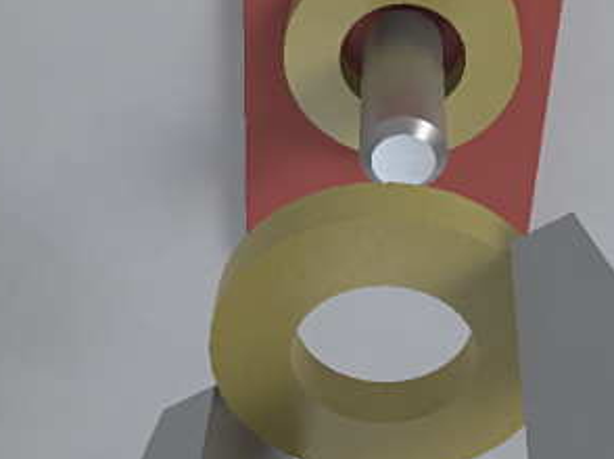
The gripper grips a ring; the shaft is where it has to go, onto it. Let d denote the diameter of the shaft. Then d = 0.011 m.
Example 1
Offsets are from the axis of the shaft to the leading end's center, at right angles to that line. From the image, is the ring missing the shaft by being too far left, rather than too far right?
Yes

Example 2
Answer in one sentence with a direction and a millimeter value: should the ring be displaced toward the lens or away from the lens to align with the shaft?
It should be displaced 7 mm away from the lens.
